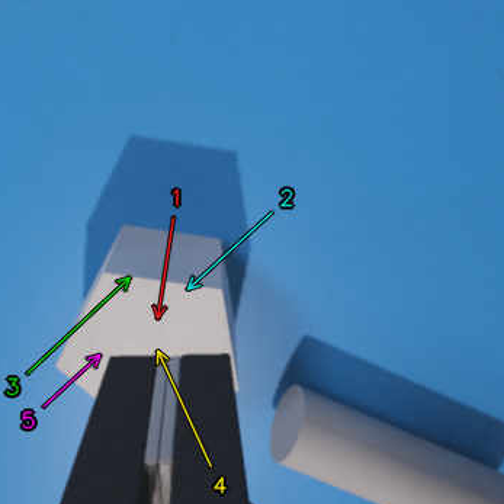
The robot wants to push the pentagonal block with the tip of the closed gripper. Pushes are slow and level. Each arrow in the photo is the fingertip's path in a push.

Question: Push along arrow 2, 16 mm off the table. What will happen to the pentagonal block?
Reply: It slides along with almost no turn.
